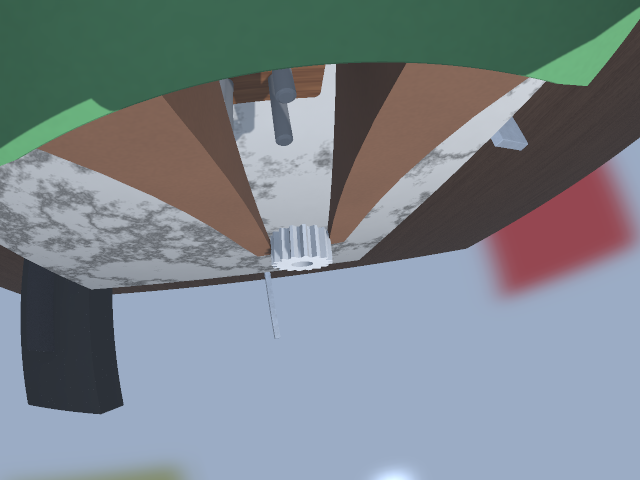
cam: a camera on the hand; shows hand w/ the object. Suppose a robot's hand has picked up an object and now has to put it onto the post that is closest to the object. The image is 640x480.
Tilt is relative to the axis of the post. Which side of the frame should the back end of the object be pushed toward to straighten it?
Right
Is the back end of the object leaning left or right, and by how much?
Left, 6°
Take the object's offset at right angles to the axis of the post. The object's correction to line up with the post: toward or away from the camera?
Toward
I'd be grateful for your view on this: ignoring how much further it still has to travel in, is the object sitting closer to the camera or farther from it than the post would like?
farther
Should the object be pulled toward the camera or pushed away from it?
pulled
